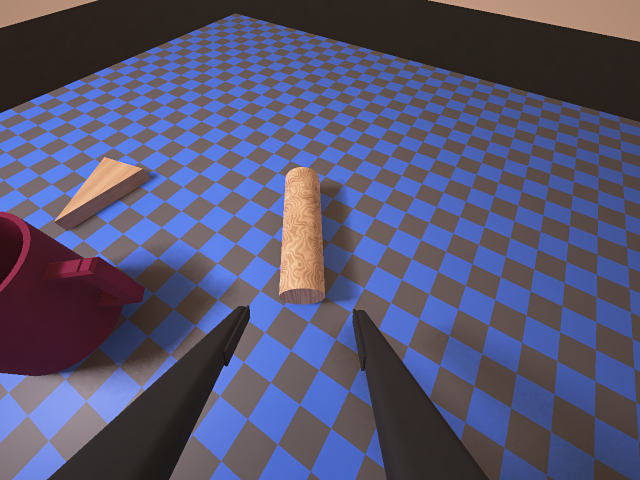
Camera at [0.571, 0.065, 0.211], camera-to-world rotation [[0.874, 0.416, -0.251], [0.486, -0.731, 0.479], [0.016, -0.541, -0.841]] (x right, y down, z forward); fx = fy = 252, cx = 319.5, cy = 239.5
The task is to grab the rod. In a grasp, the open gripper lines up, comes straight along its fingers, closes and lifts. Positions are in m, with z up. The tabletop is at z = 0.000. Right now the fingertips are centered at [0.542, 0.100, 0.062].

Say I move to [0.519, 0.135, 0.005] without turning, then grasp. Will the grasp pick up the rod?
Yes.

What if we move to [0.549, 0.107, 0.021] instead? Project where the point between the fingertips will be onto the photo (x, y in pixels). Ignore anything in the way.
[317, 325]

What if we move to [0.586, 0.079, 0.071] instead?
[355, 389]

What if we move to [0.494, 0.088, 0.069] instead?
[221, 286]

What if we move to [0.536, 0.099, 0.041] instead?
[295, 319]
